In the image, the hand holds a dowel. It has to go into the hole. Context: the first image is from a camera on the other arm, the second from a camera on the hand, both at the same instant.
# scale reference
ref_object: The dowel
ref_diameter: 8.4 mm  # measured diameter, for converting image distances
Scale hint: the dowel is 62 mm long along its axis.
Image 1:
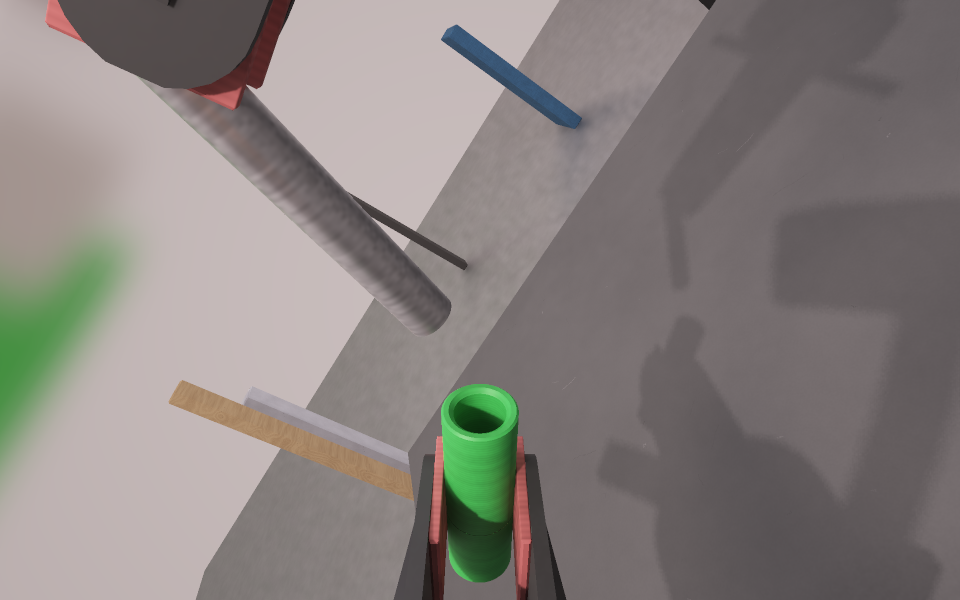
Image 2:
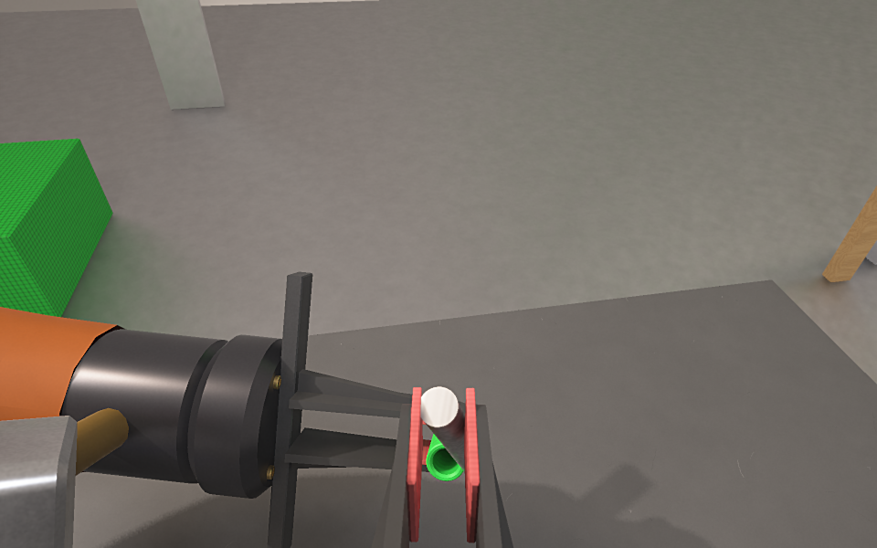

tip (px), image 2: [472, 459]
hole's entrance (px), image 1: [479, 409]
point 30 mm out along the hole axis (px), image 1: [479, 260]
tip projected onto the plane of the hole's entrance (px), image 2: [473, 442]
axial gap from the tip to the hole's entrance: 13.5 mm

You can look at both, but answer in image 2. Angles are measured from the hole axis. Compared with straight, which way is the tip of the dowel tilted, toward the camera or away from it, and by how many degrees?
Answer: Away from the camera, 32°

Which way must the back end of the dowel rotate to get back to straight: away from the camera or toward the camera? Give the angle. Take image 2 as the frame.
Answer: Away from the camera, 32°
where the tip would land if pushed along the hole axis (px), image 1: [434, 374]
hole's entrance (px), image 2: [445, 462]
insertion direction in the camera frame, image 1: [0.00, 0.81, 0.59]

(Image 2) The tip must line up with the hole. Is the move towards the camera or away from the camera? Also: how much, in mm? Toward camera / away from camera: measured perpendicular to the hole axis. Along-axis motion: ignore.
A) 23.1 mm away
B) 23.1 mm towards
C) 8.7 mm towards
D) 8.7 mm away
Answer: D

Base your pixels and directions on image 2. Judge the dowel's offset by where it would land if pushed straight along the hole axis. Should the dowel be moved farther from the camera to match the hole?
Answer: Yes
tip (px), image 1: [430, 316]
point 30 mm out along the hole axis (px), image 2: [436, 508]

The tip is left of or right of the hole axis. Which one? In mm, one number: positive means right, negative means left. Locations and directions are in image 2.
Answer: +8.3

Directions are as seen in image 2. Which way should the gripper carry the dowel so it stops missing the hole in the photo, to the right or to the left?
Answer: It should carry it to the left.
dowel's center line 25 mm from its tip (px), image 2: [461, 443]
